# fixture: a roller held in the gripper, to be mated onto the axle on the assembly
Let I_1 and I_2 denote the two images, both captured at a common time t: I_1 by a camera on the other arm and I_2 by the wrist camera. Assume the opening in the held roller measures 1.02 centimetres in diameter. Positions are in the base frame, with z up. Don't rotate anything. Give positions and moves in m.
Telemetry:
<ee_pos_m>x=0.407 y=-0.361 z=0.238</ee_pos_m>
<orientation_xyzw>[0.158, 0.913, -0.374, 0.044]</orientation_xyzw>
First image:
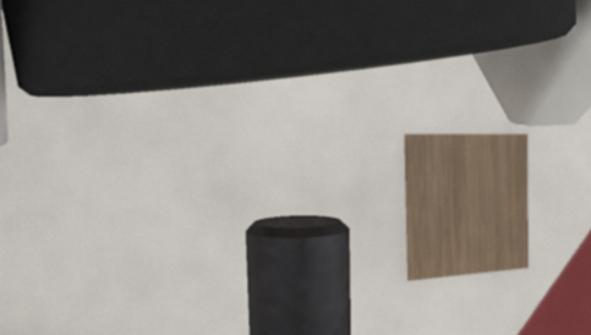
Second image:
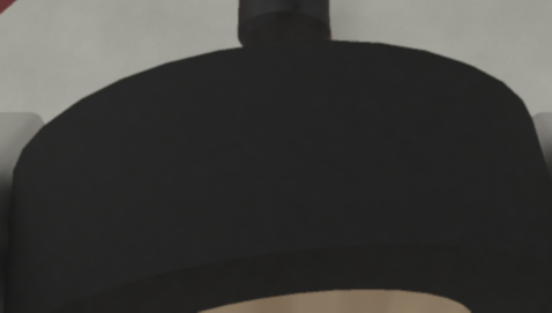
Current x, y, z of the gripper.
x=0.407 y=-0.361 z=0.238
